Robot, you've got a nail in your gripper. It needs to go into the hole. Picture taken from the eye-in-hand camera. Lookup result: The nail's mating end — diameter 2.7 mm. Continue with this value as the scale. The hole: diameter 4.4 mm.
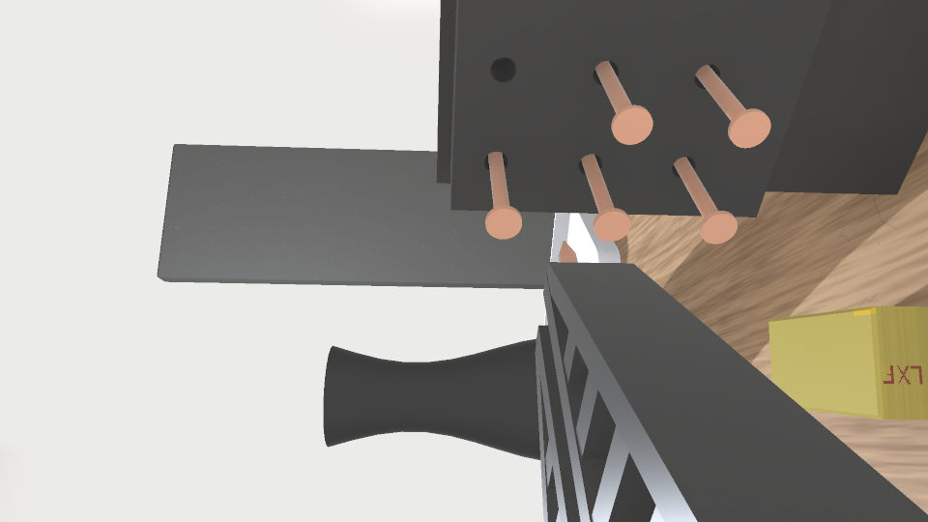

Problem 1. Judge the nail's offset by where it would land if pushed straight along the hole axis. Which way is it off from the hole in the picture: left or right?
Right

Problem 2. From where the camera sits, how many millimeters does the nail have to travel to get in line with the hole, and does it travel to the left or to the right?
3.6 mm, to the left

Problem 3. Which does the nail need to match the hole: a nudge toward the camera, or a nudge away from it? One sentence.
It needs a nudge toward the camera.

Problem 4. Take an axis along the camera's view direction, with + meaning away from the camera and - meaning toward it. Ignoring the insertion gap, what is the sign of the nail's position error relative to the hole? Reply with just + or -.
+
